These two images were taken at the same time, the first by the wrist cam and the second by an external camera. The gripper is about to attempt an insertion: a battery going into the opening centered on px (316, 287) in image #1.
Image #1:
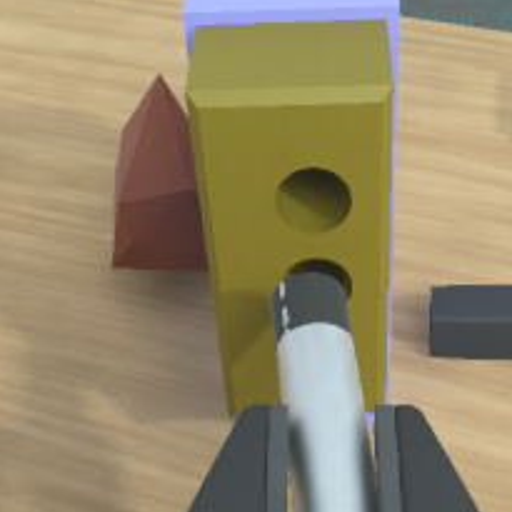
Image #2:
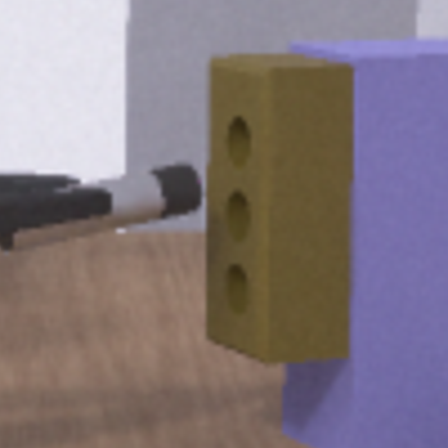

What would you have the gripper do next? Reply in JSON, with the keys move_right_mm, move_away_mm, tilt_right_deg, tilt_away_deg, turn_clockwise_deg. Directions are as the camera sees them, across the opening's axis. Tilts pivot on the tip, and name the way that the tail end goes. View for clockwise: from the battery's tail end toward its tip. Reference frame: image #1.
{"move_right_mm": 1.3, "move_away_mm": 6.4, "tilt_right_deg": -6, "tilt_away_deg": -7, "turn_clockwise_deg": 0}
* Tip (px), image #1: (308, 297)
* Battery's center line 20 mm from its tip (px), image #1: (323, 409)
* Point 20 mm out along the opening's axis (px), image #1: (316, 377)
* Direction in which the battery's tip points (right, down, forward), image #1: [-0.10, -0.80, 0.59]
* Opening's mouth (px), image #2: (238, 216)
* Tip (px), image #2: (190, 187)
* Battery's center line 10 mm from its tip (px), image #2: (148, 196)
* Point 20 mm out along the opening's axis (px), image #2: (150, 221)
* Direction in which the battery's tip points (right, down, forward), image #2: [0.85, -0.19, 0.49]
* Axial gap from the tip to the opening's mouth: 10.5 mm
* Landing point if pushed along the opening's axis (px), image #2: (236, 184)
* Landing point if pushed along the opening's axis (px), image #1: (308, 252)
